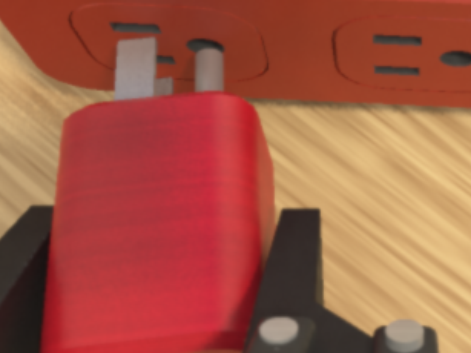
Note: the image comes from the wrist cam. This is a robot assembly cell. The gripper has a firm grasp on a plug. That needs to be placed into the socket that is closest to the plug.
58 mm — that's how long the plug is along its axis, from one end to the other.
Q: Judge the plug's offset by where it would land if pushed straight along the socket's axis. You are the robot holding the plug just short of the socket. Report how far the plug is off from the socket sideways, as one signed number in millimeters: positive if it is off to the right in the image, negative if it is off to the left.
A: +1 mm
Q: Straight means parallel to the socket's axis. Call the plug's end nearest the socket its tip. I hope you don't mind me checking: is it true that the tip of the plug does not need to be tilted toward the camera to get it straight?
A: No
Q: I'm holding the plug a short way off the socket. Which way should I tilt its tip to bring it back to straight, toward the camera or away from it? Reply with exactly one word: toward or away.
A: toward
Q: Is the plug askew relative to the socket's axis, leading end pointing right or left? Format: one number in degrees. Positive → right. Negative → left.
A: -6
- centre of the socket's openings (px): (172, 45)
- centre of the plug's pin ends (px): (176, 57)
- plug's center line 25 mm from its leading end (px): (173, 183)
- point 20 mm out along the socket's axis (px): (155, 151)
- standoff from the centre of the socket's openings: 3 mm
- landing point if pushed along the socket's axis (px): (178, 44)
